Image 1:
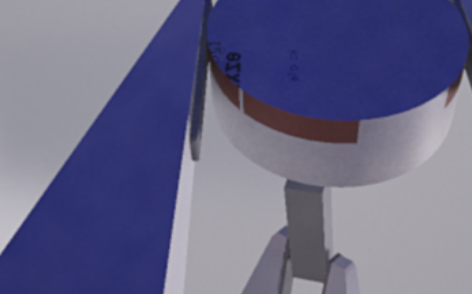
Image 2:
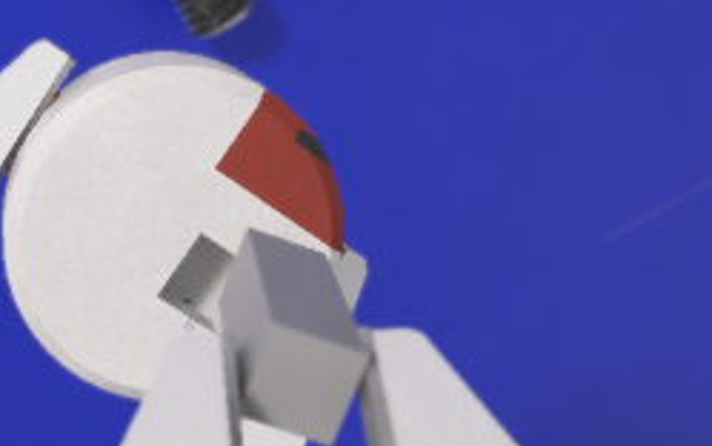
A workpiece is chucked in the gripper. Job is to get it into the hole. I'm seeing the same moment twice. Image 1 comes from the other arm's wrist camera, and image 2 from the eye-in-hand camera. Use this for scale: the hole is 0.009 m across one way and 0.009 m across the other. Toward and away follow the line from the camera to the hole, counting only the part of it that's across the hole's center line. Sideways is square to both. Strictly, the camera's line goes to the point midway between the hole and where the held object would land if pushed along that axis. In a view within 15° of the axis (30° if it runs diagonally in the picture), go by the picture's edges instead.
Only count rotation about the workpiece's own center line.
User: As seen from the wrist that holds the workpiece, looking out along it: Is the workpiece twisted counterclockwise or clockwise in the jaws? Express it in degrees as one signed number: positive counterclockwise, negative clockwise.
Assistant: -20.8
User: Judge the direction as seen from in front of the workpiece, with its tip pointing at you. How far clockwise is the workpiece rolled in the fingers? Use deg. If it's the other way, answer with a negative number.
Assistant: -20.8
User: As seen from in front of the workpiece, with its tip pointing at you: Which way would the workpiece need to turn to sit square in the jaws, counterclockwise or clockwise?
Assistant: Clockwise
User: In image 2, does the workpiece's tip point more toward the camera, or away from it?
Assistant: Away
